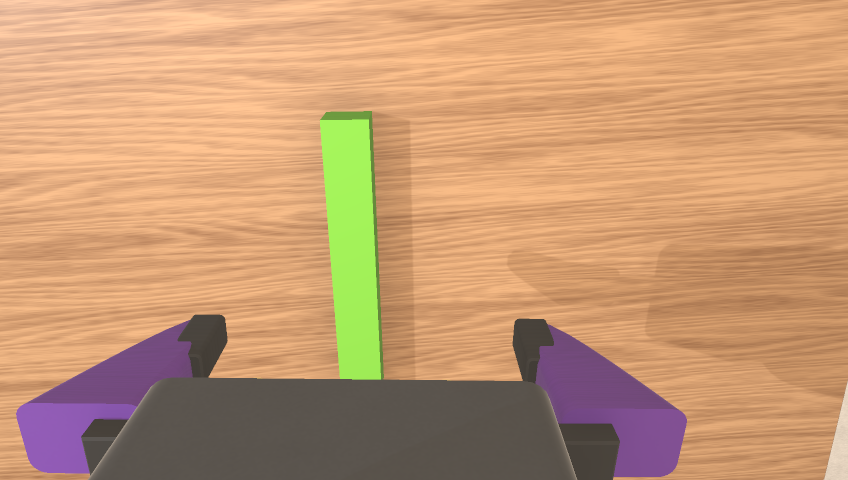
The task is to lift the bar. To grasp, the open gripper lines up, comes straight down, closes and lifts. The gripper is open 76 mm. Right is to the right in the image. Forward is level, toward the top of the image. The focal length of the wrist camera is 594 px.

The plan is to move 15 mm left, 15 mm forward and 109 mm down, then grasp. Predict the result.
It's held firmly, and lifts cleanly.
